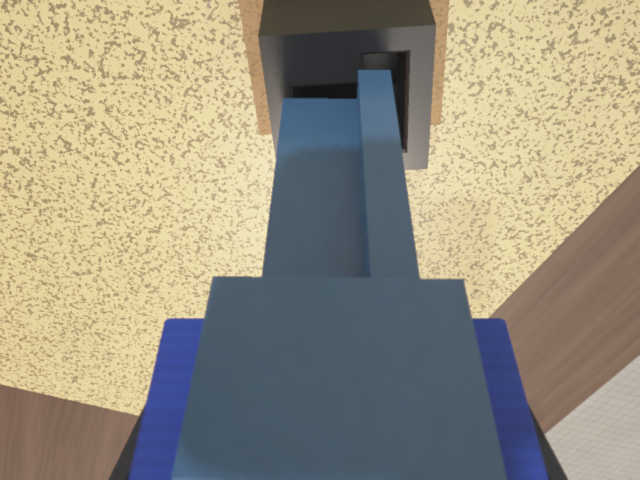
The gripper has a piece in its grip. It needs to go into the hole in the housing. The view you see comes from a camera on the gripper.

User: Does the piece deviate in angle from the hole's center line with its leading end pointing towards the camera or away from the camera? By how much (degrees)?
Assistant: 2 deg away
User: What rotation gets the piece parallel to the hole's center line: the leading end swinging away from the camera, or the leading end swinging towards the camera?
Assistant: towards
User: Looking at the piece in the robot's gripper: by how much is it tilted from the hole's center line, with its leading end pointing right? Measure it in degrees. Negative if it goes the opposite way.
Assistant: 1
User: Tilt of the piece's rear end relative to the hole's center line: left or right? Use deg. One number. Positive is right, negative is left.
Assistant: -1
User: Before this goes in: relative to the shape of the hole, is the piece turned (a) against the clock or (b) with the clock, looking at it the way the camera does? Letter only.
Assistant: b
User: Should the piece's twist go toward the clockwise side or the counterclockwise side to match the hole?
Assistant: counterclockwise
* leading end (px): [335, 116]
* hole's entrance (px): [349, 108]
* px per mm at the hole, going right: 4.3
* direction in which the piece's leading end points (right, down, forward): [0.02, -0.66, 0.75]
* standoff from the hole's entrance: 0.32 cm
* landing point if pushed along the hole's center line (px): [334, 108]
